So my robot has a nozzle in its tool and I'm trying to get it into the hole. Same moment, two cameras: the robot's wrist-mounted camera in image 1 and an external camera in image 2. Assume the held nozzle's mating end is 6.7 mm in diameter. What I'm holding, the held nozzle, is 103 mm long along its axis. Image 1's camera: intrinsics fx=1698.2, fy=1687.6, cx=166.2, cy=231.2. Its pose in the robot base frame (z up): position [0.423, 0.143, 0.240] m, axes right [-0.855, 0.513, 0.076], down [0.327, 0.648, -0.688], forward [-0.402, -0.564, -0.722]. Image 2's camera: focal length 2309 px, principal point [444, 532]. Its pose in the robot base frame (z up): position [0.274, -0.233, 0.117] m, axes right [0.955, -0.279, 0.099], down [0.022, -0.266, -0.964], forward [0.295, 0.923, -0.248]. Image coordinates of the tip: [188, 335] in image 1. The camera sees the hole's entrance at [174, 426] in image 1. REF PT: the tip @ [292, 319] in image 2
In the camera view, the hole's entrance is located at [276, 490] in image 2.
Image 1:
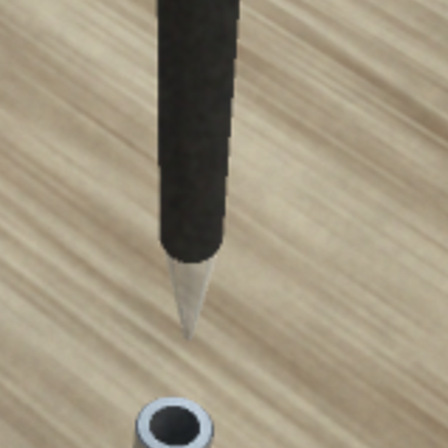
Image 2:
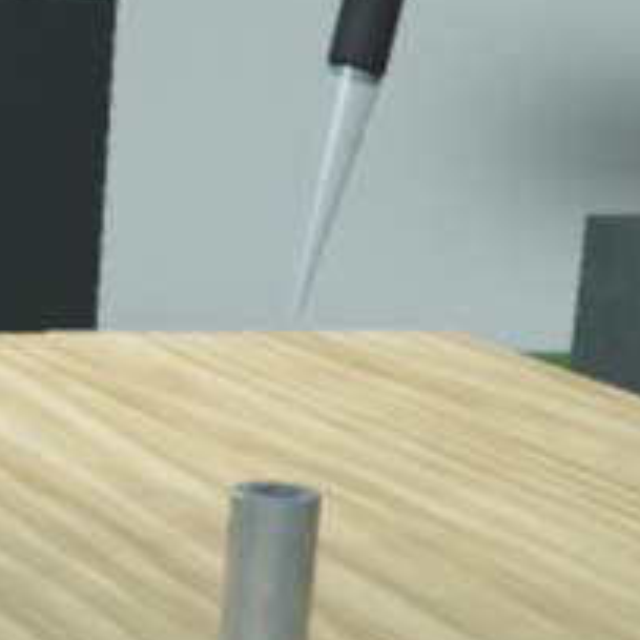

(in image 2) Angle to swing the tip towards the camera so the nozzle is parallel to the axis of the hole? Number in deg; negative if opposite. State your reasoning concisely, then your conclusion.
If it were straight, the nozzle would be seen about 81° from end-on
It's seen about 97° from end-on
Its top leans 97 - 81 = 16° farther from the camera, so its tip points closer to the camera
Answer: -16
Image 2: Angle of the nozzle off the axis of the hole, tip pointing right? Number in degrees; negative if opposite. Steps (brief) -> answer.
Tip at [292, 319]
30 mm back along its center line: [354, 74]
If it were straight, that would be at [313, 61]
The difference has a component of 42.3 px right
At about 8.61 px/mm, that's 42.3 / 8.61 = 4.9 mm
Its top leans asin(4.9 / 30) = 9° that way, so its tip points left
Answer: -9
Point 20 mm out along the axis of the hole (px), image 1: [187, 333]
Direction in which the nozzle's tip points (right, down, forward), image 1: [0.00, 0.43, 0.90]
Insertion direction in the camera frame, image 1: [-0.08, 0.69, 0.72]
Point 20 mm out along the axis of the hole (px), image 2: [290, 325]
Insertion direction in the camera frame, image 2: [-0.10, 0.96, 0.25]
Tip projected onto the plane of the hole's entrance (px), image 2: [277, 489]
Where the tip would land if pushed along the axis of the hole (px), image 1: [175, 430]
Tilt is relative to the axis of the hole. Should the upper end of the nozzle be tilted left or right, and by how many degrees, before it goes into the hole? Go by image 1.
Right, 2 degrees
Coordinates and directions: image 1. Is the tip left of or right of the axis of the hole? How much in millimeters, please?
Right, 0.2 mm
